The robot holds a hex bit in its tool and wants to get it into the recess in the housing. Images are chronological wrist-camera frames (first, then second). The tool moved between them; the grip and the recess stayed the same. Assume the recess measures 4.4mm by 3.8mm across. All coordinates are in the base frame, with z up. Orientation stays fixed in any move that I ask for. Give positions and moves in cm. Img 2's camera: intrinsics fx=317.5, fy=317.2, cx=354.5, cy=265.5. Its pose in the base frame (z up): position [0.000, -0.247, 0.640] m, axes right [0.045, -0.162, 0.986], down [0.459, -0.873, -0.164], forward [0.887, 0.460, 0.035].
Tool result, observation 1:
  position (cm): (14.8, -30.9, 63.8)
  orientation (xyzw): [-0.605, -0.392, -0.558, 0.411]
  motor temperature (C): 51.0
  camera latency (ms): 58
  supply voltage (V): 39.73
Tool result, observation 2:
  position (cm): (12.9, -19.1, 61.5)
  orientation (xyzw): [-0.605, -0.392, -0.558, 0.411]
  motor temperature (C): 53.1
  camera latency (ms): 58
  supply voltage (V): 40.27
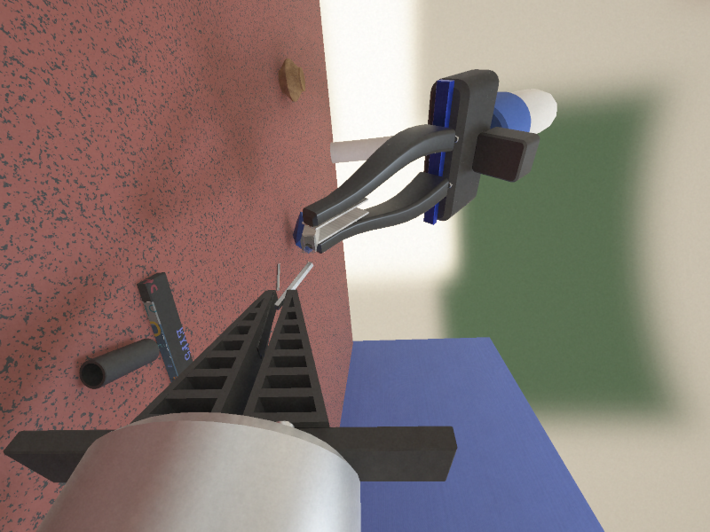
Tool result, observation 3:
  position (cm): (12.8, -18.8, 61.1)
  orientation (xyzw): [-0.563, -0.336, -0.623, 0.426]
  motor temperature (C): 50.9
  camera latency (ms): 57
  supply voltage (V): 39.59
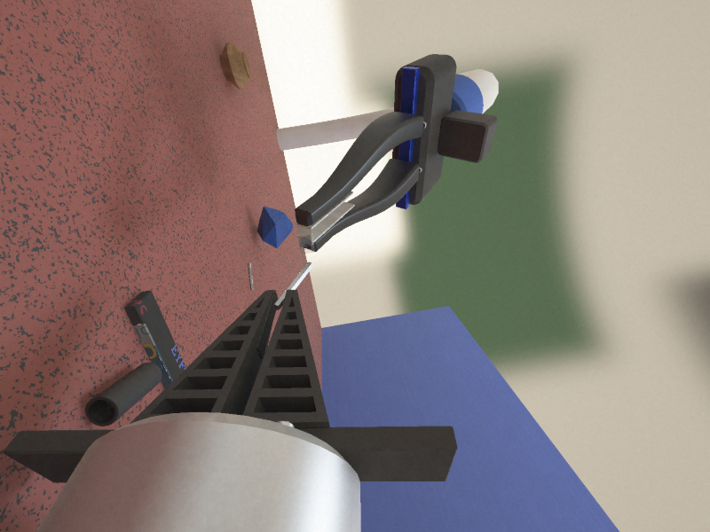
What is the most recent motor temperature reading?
50.9 C
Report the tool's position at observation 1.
(14.8, -30.9, 63.8)
